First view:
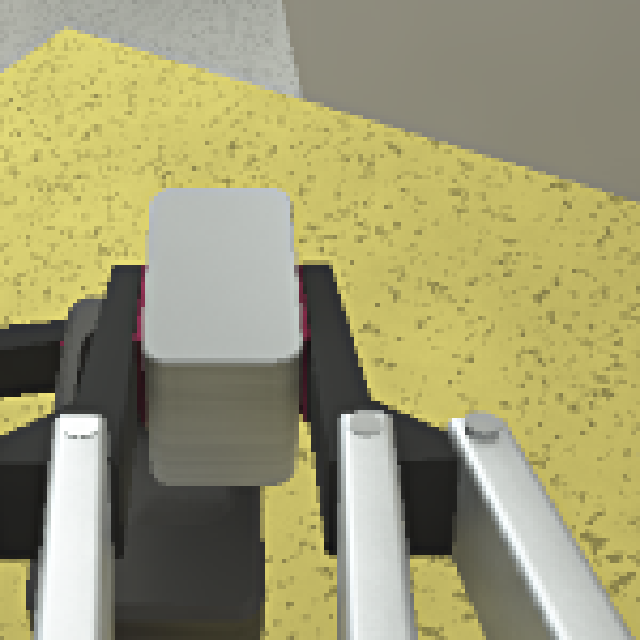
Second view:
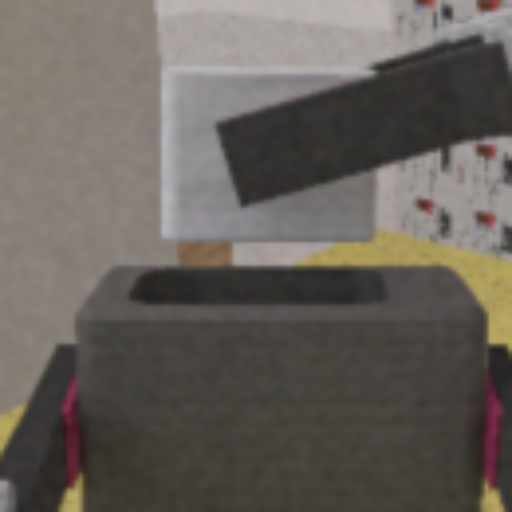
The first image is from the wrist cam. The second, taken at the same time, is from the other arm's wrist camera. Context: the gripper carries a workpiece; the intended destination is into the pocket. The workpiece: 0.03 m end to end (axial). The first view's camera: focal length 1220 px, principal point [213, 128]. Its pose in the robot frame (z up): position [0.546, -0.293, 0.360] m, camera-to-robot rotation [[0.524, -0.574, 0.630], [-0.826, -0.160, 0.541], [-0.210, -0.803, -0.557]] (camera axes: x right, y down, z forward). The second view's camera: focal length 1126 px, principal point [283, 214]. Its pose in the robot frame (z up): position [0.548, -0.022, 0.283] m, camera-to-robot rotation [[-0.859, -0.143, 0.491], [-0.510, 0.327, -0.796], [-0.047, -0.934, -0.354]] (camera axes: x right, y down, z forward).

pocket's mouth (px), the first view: [155, 414]
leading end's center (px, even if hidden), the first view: [223, 392]
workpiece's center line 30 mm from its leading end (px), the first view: [221, 268]
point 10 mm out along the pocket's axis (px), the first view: [153, 376]
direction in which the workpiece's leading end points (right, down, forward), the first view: [0.01, 0.78, 0.62]
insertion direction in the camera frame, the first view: [0.01, 0.79, 0.61]
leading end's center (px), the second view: [268, 231]
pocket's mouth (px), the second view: [260, 285]
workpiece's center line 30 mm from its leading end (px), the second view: [270, 71]
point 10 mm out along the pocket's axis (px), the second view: [260, 230]
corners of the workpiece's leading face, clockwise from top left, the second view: [171, 220], [364, 221], [375, 243], [161, 241]
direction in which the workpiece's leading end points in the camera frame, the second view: [-0.01, 0.99, 0.16]
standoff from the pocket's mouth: 8 mm
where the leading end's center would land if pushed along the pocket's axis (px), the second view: [268, 271]
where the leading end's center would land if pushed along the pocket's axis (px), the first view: [223, 421]
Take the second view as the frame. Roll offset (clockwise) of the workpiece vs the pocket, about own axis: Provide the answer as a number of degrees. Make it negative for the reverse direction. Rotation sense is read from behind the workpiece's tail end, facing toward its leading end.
-1.2
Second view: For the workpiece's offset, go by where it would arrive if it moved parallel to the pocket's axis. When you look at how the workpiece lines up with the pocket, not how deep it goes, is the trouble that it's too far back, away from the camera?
Yes
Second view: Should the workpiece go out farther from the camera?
No
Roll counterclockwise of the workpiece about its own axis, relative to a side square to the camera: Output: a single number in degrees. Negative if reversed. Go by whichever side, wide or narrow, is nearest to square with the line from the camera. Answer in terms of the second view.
0.6
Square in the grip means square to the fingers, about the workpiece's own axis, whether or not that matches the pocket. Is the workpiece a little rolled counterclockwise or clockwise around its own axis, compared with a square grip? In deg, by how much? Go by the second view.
0.0°
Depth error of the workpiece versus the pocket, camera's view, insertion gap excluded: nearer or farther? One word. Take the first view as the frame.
nearer
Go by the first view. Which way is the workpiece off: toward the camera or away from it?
Toward the camera, 2 mm.
